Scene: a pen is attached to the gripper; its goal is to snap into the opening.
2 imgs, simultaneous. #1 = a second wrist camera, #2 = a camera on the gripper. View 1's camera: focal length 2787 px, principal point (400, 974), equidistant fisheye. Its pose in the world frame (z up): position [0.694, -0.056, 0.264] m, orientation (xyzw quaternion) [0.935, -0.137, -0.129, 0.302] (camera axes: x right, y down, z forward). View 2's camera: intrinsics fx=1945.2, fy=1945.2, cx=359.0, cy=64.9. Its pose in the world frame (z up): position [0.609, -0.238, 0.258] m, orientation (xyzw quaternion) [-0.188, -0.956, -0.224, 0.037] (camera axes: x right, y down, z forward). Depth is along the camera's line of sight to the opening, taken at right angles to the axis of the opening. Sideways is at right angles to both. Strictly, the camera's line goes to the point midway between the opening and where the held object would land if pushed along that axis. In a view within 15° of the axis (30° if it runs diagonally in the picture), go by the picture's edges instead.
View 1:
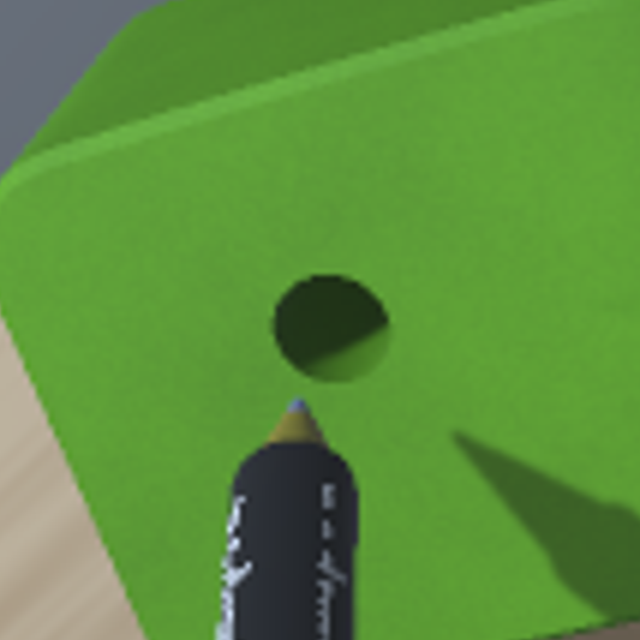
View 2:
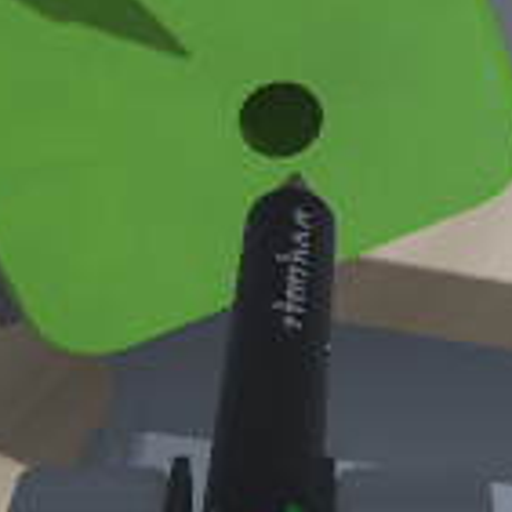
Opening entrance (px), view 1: (331, 329)
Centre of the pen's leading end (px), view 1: (299, 402)
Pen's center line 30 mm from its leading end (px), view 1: (288, 612)
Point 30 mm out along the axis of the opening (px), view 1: (259, 490)
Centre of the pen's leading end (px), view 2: (295, 175)
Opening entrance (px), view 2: (280, 119)
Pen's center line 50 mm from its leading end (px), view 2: (272, 405)
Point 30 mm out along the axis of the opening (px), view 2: (314, 245)
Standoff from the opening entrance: 14.4 mm
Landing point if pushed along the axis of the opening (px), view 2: (280, 119)
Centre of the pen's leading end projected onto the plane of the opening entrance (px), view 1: (331, 330)
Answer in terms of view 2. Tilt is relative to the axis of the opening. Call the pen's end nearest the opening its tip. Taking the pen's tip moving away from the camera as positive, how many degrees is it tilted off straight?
6°
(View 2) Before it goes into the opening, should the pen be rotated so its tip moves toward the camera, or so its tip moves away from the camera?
It should be rotated so its tip moves toward the camera.
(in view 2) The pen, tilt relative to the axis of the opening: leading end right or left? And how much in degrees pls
Right, 8 deg
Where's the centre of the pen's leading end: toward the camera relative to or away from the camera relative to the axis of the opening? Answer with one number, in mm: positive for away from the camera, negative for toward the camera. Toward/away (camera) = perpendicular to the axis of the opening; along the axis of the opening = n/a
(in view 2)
-0.1
